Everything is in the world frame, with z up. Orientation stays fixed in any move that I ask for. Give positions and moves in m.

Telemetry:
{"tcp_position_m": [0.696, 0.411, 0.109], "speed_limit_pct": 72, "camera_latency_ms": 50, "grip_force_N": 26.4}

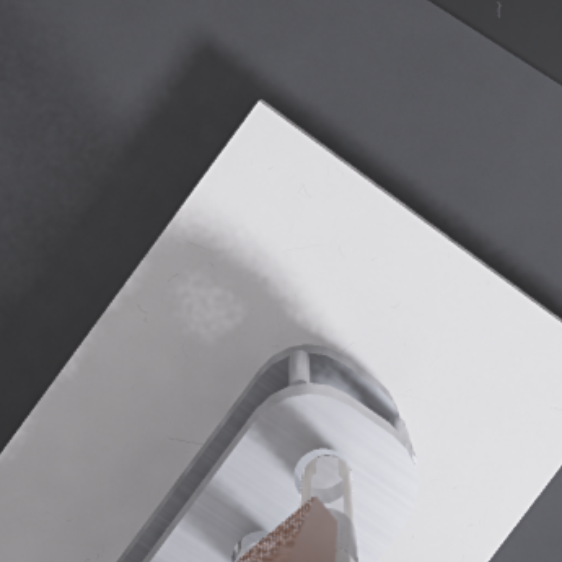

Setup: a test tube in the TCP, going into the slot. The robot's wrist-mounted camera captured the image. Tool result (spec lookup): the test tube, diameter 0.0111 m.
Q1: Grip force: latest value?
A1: 26.4 N
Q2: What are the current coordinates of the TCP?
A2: [0.696, 0.411, 0.109]
